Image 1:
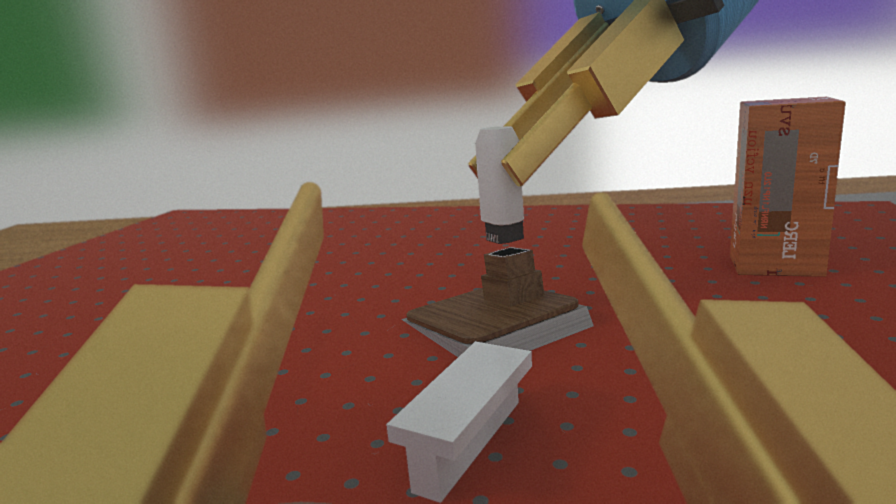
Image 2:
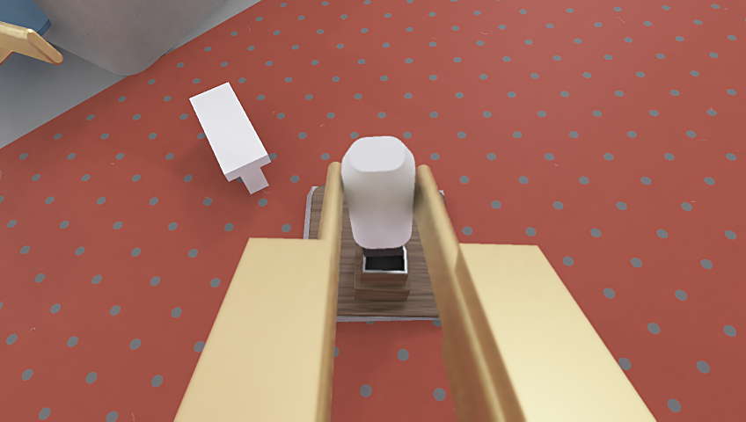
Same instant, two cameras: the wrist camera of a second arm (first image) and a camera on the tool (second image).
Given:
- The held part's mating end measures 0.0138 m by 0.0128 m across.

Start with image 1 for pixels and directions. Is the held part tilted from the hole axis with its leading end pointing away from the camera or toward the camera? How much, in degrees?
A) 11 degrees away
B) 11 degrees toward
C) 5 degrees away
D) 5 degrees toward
C

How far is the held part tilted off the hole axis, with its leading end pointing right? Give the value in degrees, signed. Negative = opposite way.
-4

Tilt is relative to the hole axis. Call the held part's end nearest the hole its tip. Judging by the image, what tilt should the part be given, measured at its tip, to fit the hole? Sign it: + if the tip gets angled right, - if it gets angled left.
4°

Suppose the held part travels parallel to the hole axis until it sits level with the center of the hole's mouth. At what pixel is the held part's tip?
x=505, y=253

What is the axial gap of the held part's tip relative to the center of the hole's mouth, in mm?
7 mm

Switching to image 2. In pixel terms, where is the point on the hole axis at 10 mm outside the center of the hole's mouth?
x=387, y=241

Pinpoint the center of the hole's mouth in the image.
x=384, y=253

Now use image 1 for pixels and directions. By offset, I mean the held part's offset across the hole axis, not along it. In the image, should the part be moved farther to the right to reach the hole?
Yes

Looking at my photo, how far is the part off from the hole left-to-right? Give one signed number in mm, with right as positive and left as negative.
-1 mm

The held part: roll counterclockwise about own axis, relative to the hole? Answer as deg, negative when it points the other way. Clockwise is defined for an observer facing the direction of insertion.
2

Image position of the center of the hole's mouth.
x=507, y=252

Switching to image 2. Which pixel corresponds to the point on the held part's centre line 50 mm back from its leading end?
x=377, y=155

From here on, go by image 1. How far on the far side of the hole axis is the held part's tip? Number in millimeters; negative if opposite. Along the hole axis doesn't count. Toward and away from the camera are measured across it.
-2

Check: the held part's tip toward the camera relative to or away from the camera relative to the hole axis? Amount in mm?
toward, 2 mm

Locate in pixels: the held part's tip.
x=503, y=239

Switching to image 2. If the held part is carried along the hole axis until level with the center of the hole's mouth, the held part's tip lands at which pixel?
x=381, y=248

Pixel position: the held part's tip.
x=382, y=240

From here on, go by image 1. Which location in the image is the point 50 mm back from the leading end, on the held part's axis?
x=496, y=130

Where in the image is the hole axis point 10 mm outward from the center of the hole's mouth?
x=505, y=231

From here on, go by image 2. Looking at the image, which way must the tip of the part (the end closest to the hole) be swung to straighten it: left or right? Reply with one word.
left
